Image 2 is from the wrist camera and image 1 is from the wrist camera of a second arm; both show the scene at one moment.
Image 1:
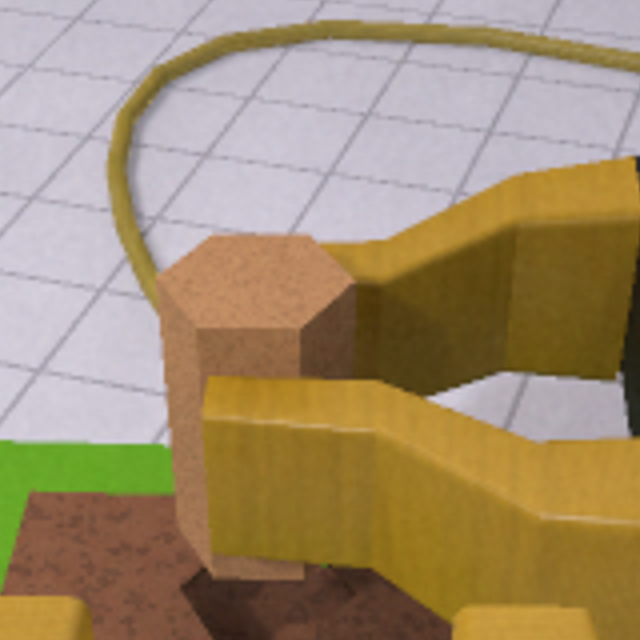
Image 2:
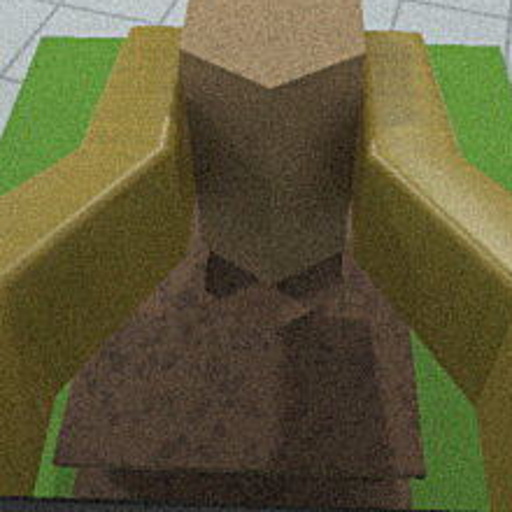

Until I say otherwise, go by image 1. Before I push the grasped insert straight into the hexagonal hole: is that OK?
Yes. It's lined up and straight, so slide it straight in.

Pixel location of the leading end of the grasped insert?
(264, 528)

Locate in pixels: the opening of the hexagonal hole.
(267, 591)

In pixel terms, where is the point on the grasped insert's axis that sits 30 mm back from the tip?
(257, 338)

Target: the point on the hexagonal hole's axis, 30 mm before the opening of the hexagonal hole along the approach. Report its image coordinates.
(261, 416)

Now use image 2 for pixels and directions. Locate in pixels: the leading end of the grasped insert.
(274, 213)

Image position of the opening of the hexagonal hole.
(274, 256)

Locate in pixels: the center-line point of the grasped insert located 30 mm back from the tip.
(274, 67)

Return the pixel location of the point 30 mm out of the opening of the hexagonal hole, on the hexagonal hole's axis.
(274, 131)

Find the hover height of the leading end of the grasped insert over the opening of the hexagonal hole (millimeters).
11 mm

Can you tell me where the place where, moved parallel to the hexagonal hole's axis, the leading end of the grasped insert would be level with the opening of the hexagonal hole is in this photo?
(274, 256)

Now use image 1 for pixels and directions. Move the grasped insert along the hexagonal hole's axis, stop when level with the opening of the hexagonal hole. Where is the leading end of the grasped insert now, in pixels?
(267, 591)

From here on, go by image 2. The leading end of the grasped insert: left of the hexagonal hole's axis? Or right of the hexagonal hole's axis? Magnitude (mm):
0 mm
